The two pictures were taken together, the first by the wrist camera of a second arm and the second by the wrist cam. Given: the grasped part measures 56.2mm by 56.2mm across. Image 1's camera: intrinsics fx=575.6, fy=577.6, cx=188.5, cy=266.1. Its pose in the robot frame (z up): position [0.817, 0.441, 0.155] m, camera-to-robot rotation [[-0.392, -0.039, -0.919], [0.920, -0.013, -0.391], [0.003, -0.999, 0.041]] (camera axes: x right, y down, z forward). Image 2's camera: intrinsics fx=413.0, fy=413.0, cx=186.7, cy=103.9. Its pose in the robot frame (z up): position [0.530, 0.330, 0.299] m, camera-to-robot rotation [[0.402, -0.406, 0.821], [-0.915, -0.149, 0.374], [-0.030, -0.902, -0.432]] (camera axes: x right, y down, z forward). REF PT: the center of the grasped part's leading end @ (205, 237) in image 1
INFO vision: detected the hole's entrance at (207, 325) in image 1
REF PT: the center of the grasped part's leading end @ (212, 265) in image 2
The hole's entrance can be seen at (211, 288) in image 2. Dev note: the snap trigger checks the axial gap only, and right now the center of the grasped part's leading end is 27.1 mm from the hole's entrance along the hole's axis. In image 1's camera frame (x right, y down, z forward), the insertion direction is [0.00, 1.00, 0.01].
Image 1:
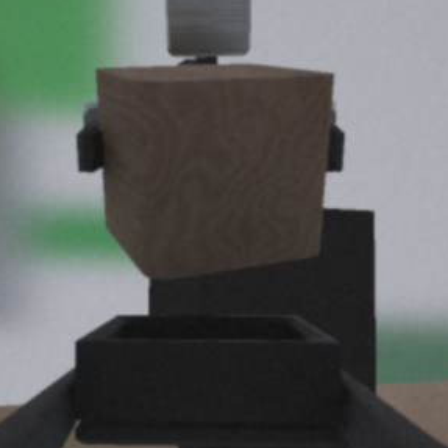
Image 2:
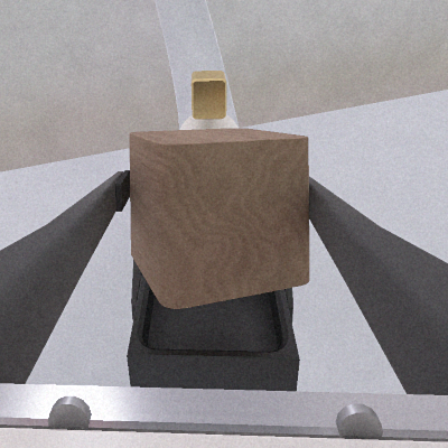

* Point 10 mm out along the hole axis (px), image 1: (207, 292)
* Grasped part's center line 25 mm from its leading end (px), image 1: (206, 161)
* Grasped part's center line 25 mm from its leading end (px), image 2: (212, 201)
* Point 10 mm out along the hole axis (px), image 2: (211, 271)
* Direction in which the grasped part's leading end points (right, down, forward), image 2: [0.01, 1.00, 0.01]
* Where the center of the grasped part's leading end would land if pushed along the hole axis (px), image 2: (213, 315)
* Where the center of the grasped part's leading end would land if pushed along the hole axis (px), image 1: (205, 320)

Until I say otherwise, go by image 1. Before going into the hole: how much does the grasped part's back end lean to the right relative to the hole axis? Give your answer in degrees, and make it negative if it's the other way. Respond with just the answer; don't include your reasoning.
0

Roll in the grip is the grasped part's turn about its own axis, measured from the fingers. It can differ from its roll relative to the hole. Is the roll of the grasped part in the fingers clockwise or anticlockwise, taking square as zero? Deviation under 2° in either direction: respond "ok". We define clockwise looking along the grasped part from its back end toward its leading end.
Anticlockwise

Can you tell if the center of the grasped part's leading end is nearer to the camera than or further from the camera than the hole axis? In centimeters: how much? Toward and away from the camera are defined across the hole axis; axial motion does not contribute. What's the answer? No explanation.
1.4 cm further

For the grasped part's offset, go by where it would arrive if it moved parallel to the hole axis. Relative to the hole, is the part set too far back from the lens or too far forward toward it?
Too far back from the lens, 14 mm.

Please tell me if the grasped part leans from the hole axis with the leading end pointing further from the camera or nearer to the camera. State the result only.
Further

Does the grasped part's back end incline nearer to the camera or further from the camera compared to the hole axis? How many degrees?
22° nearer

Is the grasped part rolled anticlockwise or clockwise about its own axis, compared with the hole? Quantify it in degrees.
23° anticlockwise

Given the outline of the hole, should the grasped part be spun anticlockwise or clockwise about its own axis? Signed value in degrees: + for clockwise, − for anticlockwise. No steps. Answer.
+23

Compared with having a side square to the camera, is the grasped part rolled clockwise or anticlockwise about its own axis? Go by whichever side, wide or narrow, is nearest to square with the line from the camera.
Anticlockwise
